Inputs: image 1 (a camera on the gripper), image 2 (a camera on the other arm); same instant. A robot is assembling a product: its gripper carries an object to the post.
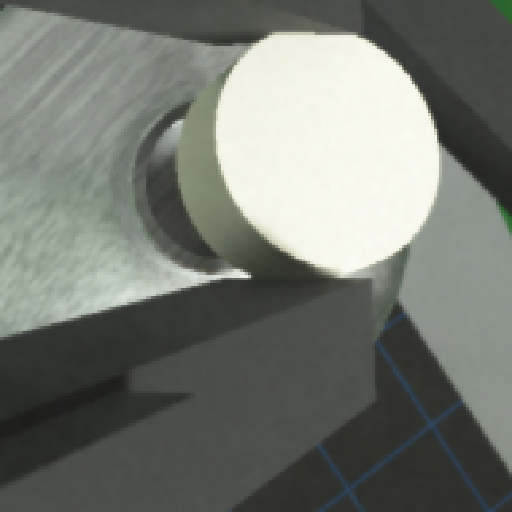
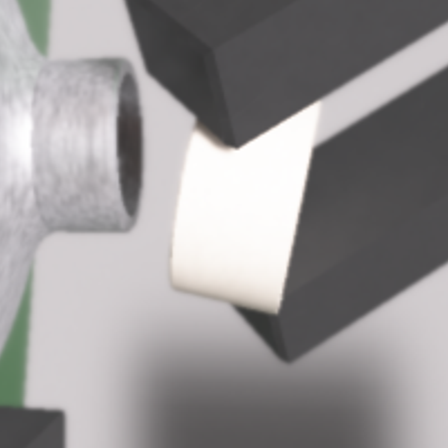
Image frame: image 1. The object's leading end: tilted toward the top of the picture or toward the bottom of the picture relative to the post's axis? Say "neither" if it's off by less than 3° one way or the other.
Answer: Down

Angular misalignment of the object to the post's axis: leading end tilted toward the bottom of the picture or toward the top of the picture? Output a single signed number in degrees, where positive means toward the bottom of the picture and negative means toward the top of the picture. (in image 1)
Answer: 5

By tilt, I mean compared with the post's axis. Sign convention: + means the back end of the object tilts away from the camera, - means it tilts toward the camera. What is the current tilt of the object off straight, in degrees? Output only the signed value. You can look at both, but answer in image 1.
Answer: +11

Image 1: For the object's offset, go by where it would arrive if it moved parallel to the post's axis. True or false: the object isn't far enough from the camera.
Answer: False

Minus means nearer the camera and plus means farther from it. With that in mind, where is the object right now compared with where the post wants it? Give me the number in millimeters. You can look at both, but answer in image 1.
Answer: +5.4 mm

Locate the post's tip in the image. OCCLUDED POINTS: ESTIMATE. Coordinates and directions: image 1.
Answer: [219, 183]

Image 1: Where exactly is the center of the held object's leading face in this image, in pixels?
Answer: [284, 171]

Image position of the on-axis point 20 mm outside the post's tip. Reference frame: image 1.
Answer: [265, 165]

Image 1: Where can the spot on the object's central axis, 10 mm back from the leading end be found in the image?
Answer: [324, 148]

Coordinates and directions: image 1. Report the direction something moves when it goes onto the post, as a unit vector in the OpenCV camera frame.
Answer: [-0.28, 0.11, 0.95]

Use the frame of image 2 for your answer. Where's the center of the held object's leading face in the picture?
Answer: [195, 179]

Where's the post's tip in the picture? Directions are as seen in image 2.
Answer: [130, 144]

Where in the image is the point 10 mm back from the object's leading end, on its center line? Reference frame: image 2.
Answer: [283, 197]

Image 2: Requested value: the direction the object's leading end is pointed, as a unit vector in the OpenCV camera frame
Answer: [-0.94, -0.19, 0.30]

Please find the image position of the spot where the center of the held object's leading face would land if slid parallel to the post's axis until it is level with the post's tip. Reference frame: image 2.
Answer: [125, 180]

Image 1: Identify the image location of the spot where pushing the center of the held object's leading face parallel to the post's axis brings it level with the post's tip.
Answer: [264, 178]

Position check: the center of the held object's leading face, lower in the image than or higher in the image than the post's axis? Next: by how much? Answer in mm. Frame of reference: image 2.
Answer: 4.3 mm lower

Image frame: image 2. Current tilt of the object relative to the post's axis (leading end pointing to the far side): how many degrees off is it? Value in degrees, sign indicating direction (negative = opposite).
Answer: 0
